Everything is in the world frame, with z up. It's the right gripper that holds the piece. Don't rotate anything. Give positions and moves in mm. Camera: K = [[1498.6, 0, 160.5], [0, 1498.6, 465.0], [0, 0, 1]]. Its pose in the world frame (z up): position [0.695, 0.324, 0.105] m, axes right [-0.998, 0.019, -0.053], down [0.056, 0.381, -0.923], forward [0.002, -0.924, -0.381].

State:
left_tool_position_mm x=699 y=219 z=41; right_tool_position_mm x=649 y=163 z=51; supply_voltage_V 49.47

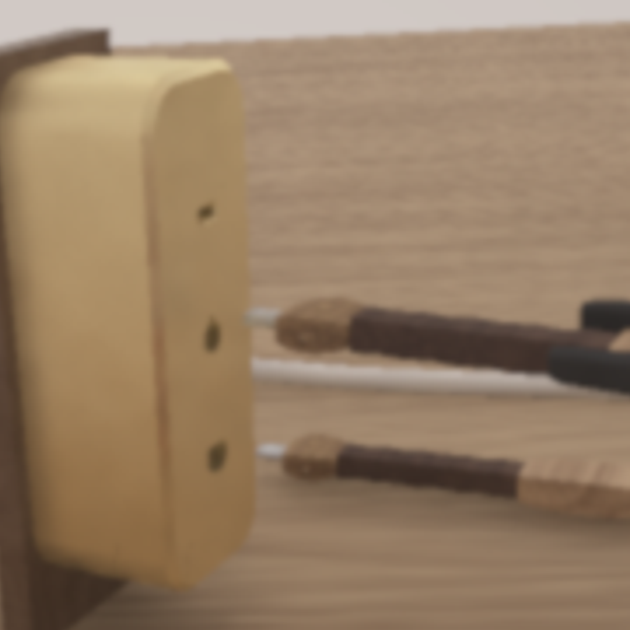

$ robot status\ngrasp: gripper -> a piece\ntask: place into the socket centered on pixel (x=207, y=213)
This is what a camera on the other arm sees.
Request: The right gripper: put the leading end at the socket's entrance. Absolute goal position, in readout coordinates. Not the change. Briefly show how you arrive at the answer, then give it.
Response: Now at x=649 y=163 z=51
Move by x=5 y=-4 z=13
x: 649 + 5 = 654
y: 163 - 4 = 159
z: 51 + 13 = 64
So: x=654 y=159 z=64
